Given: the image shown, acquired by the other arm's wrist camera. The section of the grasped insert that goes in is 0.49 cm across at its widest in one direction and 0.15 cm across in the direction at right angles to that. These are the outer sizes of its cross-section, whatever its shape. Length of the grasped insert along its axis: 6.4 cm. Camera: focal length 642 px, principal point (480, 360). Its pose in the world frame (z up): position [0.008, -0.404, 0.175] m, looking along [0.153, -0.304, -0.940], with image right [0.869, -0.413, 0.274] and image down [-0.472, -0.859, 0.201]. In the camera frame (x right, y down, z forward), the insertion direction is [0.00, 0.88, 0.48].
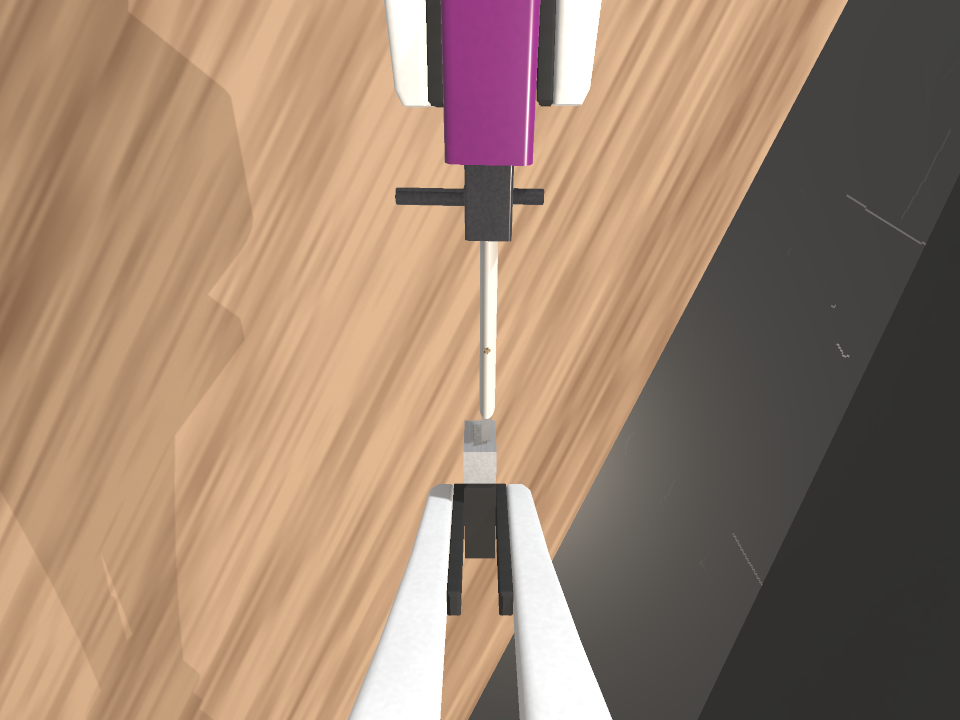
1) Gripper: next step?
Tilt the grasped insert's back end 4° farther from the camera, pivoting on its tip. Turn it 3° counterclockwise, as seen from its back end. Move the grasped insert 1.1 mm left. Then push it straight in.
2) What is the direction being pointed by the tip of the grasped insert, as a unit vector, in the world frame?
[-0.32, -0.89, -0.33]
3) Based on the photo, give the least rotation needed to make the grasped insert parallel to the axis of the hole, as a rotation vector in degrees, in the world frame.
[-3, 2, -1]
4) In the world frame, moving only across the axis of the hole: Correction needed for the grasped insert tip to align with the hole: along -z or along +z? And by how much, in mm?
0.1 mm +z
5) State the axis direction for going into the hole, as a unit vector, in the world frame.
[-0.34, -0.90, -0.27]
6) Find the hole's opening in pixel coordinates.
(479, 435)
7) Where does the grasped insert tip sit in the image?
(486, 432)
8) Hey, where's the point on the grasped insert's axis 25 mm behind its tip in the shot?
(488, 294)
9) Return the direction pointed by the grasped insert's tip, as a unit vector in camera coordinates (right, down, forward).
[0.00, 0.85, 0.53]
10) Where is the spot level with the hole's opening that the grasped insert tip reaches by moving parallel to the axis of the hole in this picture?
(486, 434)
